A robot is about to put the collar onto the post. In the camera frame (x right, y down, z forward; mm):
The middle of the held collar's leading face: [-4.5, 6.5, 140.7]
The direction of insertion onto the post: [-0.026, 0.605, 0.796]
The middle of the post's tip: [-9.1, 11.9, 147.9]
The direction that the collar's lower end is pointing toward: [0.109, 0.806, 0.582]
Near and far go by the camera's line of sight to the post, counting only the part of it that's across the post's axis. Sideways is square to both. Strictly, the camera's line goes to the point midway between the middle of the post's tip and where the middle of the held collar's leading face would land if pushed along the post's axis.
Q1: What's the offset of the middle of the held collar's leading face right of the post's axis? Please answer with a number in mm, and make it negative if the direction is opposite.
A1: 4.3
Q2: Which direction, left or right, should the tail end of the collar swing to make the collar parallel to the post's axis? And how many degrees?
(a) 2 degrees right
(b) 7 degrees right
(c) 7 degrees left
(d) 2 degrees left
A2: b
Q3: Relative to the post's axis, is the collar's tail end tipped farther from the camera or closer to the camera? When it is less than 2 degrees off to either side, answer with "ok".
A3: Farther
